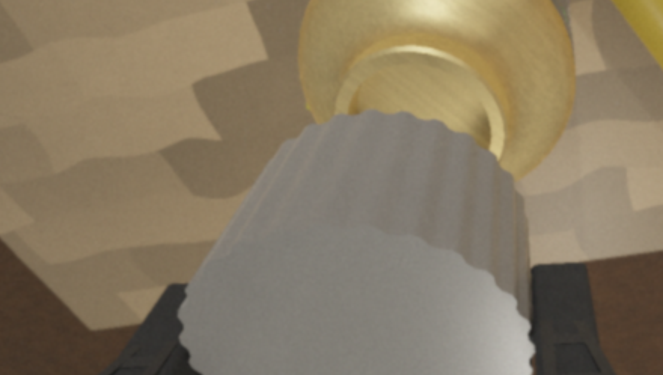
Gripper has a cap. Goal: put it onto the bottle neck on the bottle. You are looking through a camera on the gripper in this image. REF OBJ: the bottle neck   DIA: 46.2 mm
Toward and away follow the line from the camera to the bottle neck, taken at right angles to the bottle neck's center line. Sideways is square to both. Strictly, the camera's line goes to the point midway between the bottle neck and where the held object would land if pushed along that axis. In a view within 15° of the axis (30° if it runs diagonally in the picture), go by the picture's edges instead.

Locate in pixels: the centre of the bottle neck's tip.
(419, 132)
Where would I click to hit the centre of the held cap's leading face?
(396, 227)
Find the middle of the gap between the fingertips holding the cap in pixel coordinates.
(383, 294)
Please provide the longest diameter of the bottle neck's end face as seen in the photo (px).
173 px
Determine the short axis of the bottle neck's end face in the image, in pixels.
144 px
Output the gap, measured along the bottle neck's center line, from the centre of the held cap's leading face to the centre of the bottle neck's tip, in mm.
42.1 mm
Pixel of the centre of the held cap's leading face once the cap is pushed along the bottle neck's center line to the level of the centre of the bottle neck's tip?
(432, 126)
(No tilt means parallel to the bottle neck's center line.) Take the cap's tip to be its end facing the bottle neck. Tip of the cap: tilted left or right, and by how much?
Left by 3°
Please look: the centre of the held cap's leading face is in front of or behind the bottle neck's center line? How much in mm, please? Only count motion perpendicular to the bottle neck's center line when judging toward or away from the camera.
in front, 3.0 mm
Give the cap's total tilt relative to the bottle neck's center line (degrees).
3°
